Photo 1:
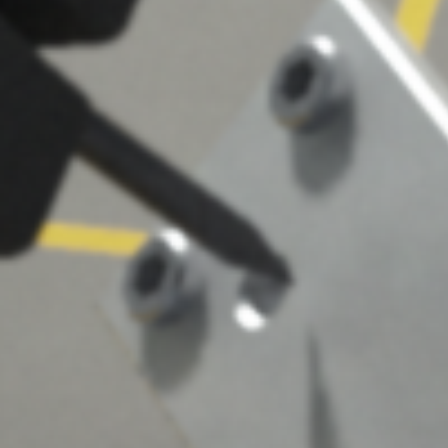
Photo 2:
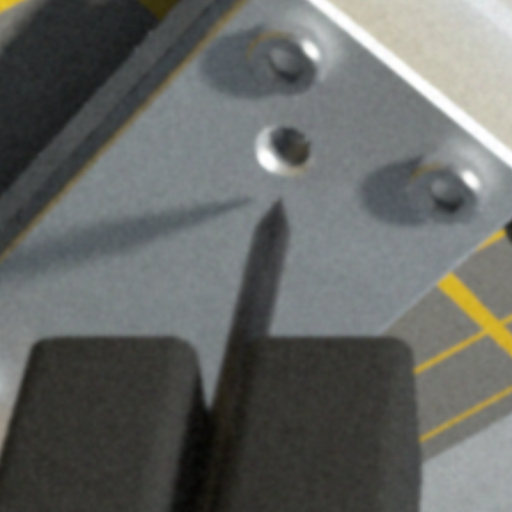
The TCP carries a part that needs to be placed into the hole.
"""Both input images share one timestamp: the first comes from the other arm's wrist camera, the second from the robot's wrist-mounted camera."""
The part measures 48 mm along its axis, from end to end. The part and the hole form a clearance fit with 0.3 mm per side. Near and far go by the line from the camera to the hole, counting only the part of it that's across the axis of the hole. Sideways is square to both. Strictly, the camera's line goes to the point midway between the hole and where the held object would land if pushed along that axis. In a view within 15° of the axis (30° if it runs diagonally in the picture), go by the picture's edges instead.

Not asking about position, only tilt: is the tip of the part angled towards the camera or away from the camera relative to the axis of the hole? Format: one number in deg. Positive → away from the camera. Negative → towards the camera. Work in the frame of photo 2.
+5

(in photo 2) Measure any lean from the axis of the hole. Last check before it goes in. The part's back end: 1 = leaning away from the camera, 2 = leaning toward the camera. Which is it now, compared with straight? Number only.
2

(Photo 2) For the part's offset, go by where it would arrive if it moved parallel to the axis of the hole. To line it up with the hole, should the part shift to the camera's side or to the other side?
the camera's side

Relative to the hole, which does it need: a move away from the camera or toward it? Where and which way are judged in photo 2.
toward
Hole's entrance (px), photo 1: [263, 288]
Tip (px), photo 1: [292, 282]
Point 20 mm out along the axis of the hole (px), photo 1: [10, 177]
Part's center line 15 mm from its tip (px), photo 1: [117, 155]
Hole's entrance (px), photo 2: [285, 151]
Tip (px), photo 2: [280, 199]
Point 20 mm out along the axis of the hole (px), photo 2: [191, 314]
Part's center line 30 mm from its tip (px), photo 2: [216, 475]
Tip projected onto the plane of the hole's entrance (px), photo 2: [284, 191]
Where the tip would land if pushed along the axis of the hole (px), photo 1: [305, 288]

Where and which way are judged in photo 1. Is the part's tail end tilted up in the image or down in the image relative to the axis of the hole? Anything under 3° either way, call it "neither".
Up

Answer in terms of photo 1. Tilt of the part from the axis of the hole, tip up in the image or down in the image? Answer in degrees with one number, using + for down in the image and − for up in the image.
+10
